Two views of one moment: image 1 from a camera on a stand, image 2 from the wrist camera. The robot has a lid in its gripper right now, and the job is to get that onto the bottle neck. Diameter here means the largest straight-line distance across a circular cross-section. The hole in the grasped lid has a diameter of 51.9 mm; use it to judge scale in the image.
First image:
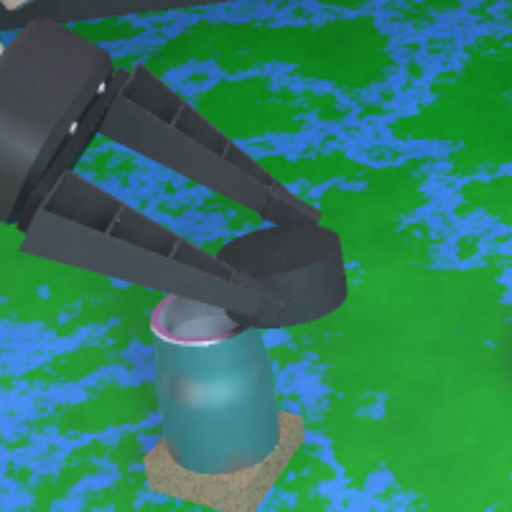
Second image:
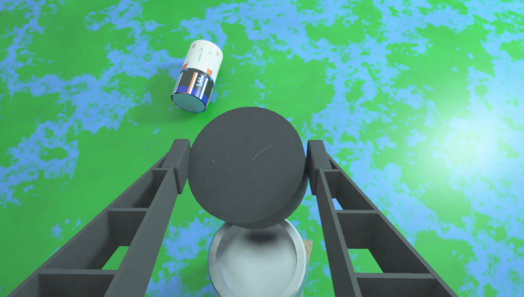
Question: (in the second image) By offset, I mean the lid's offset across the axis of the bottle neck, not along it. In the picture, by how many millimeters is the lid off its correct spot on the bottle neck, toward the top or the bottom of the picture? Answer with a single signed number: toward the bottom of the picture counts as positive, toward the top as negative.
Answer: -40.8 mm

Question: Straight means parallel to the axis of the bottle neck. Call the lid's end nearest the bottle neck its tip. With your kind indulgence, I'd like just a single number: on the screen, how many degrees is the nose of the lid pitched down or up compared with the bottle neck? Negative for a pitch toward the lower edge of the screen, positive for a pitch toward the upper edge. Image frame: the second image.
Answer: +6°
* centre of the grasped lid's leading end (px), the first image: (287, 300)
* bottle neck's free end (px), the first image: (204, 312)
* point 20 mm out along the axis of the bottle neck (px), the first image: (198, 276)
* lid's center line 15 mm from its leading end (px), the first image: (281, 270)
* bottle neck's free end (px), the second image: (255, 257)
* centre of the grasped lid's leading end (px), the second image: (255, 175)
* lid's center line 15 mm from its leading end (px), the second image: (249, 167)
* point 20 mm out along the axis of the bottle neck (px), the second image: (251, 251)
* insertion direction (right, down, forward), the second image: [0.09, 0.44, 0.89]
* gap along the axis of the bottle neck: 0.0095 m
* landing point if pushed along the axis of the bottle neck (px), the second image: (257, 181)
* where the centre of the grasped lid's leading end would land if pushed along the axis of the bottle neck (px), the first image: (288, 317)
